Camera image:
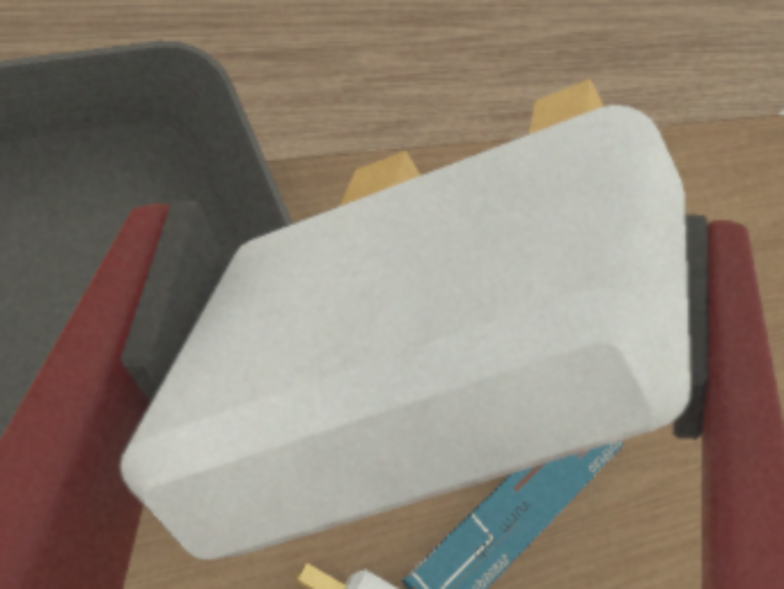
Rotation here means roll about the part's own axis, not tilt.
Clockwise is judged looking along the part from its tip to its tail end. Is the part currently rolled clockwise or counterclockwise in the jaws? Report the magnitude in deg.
Clockwise, 24°
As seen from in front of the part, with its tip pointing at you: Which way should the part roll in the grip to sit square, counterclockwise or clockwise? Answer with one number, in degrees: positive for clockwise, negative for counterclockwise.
-24
